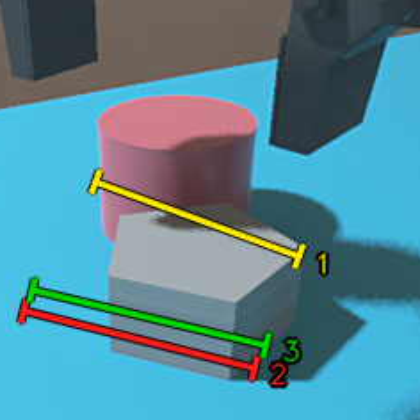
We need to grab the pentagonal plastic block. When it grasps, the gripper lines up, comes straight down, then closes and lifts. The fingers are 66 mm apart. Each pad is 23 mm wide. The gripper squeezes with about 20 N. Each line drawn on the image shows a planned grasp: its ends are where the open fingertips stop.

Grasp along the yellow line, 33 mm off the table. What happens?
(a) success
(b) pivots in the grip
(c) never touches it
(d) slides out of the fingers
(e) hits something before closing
c
